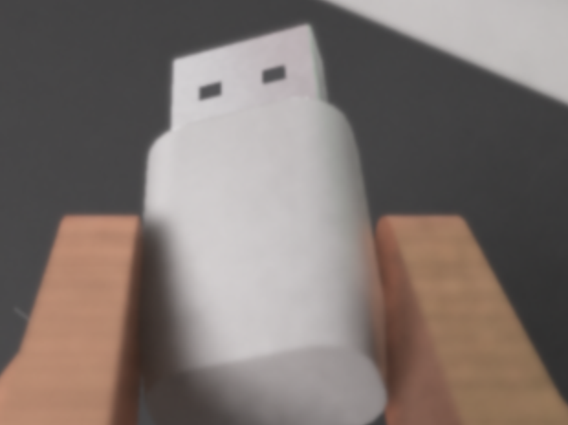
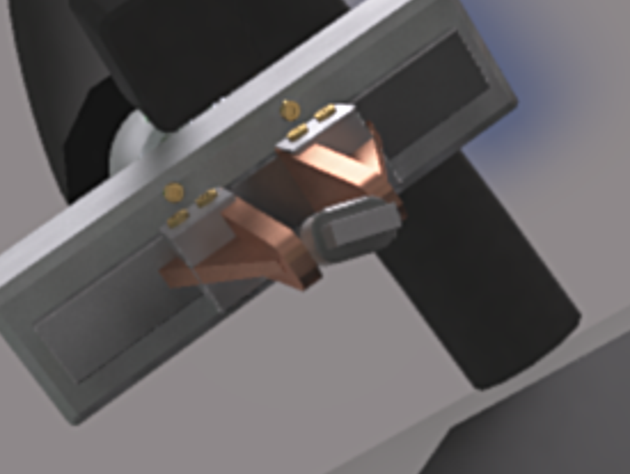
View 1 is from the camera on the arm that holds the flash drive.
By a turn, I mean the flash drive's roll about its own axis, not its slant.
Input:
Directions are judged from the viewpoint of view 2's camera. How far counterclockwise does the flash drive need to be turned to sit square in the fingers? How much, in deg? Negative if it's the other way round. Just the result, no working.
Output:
+18
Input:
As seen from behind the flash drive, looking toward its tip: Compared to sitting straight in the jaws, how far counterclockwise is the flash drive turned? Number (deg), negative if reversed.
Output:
+18
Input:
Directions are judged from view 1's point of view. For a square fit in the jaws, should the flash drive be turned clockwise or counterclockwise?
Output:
Clockwise
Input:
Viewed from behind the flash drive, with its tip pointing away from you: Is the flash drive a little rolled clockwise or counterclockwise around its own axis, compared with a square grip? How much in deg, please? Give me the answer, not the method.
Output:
18 degrees counterclockwise
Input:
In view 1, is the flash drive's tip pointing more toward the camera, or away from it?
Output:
Away
